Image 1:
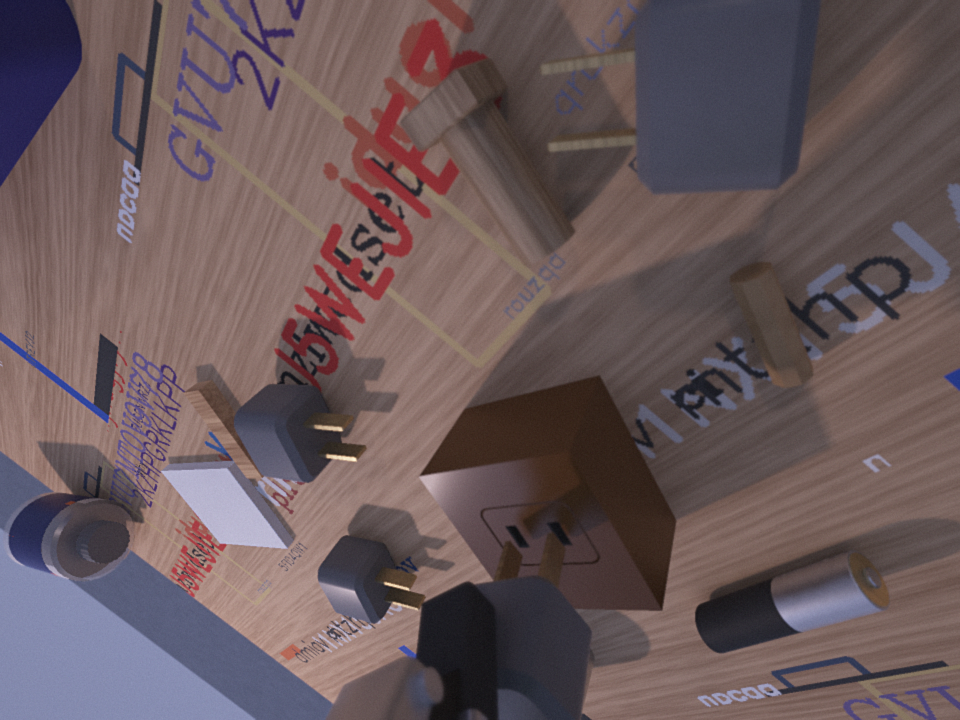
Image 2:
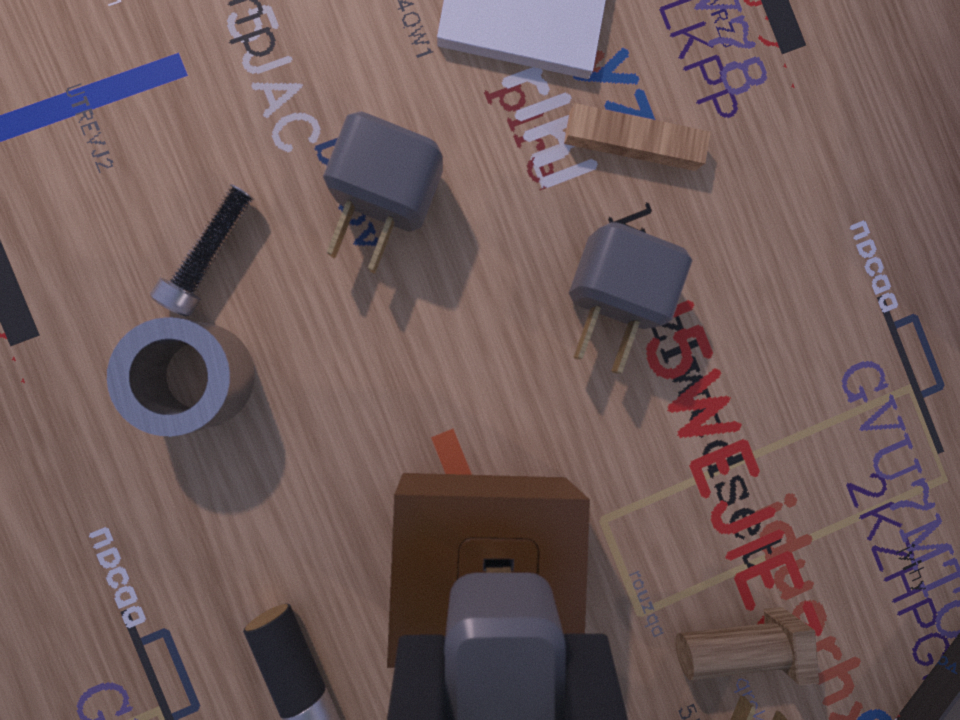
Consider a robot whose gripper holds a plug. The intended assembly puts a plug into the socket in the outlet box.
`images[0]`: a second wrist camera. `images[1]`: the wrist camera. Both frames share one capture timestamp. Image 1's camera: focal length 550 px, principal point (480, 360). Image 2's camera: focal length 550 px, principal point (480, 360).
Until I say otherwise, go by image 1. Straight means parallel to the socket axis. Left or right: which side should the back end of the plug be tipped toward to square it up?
Left
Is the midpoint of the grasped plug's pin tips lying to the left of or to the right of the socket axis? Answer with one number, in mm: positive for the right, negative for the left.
0
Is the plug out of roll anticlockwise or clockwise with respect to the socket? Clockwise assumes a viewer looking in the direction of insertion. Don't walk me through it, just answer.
Anticlockwise
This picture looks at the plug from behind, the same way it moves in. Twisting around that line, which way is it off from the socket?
Counterclockwise.
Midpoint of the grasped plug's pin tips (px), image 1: (535, 543)
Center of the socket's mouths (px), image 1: (538, 535)
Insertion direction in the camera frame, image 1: [0.39, -0.54, 0.75]
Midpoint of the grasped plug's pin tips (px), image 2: (498, 593)
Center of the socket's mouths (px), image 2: (497, 588)
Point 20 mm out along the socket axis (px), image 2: (505, 623)
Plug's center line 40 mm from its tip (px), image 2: (505, 698)
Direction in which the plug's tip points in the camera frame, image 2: [0.00, -0.08, 1.00]
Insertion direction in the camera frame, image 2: [-0.06, 0.01, 1.00]
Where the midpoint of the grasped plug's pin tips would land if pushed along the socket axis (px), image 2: (497, 589)
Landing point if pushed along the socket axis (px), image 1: (538, 535)
